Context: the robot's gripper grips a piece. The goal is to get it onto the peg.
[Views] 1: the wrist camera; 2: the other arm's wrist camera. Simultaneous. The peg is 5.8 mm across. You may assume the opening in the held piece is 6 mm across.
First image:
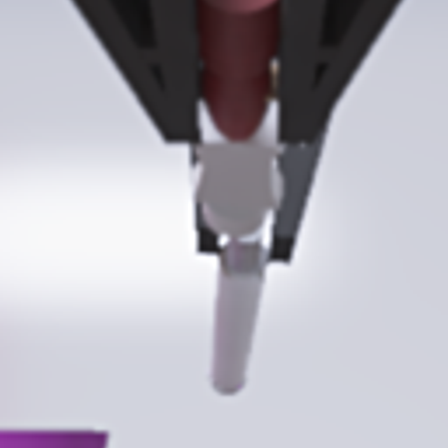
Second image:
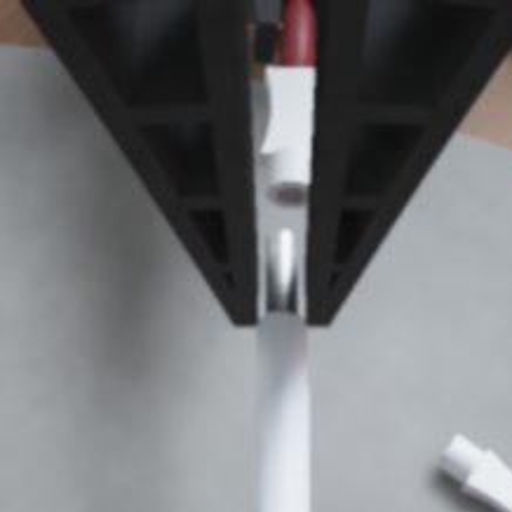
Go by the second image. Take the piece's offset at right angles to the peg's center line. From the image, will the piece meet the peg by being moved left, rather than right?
Yes
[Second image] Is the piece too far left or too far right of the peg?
right
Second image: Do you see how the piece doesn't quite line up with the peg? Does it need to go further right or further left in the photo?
It needs to go further left.
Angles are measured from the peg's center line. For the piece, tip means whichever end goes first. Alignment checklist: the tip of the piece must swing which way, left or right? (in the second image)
right
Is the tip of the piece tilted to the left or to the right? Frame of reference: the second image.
The tip is tilted to the left.
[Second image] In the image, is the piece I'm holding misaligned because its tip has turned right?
No
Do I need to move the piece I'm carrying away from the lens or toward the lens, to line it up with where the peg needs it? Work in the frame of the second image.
I need to move it toward the lens.
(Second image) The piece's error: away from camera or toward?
Away from the camera.
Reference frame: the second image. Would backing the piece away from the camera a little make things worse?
Yes
